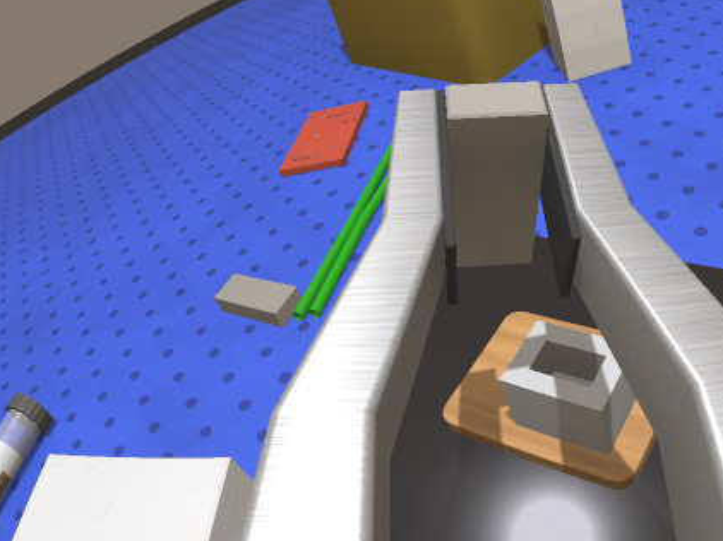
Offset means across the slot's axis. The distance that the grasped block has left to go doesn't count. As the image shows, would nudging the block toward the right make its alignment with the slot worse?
No
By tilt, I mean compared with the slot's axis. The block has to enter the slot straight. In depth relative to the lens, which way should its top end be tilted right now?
Away from the lens
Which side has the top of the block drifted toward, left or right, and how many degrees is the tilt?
Right, 13°
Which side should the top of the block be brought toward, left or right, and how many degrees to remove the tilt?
Left, 13°
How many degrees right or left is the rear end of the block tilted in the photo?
13° right.
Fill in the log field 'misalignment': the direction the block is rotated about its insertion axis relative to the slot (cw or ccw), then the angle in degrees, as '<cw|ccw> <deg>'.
ccw 34
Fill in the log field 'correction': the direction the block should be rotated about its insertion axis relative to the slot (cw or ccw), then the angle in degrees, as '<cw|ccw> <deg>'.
cw 34
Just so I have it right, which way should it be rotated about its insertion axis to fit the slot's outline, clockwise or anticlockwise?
Clockwise
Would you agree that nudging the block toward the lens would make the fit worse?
Yes
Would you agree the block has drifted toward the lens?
Yes
